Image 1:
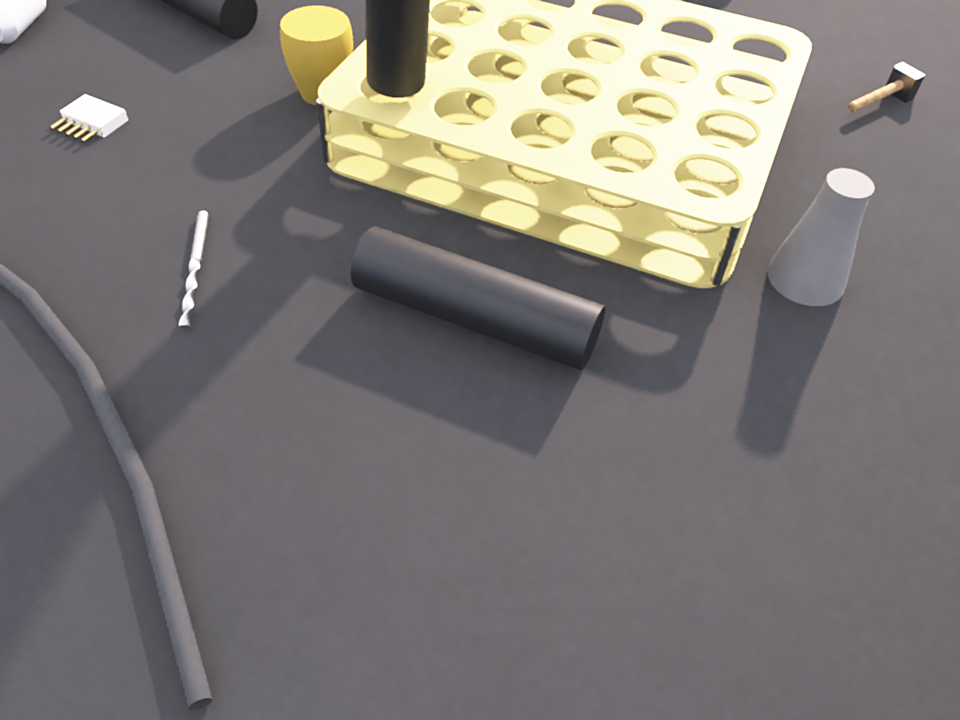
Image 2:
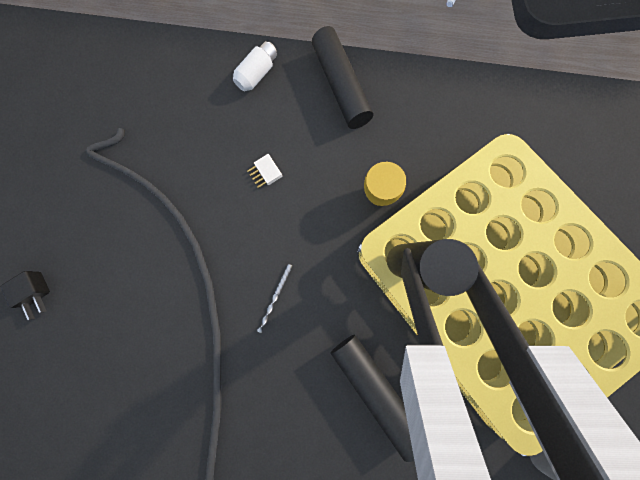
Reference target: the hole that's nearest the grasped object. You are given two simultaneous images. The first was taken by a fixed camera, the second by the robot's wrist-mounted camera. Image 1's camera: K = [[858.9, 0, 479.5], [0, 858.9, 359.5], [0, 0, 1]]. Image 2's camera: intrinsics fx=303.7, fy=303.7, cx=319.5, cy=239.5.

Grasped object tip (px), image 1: (396, 78)
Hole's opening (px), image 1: (389, 84)
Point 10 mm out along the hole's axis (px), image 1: (388, 65)
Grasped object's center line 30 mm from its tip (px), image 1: (397, 20)
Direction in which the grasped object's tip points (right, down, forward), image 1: [-0.10, 0.55, 0.83]
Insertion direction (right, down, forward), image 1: [-0.04, 0.64, 0.76]
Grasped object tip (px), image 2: (403, 260)
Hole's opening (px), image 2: (401, 251)
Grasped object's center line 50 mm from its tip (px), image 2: (420, 263)
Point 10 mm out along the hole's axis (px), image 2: (404, 250)
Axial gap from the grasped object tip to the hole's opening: 7.8 mm
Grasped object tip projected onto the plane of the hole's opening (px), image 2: (401, 261)
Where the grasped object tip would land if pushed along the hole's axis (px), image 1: (396, 93)
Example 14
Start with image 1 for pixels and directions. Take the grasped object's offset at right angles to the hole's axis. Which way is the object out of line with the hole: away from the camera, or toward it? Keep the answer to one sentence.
It is out of line toward the camera.
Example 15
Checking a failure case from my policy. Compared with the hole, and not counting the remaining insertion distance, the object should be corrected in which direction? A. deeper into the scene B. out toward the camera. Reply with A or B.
A
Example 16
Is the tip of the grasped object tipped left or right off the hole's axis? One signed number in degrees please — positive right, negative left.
-3
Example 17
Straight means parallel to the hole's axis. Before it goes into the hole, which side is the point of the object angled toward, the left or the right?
It's angled toward the left.
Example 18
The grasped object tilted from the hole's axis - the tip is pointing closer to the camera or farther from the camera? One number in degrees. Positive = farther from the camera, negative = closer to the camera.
+6
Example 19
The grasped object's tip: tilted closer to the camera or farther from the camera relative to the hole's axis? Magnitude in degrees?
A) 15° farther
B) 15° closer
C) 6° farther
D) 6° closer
C
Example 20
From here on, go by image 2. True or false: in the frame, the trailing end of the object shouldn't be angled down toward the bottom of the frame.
True
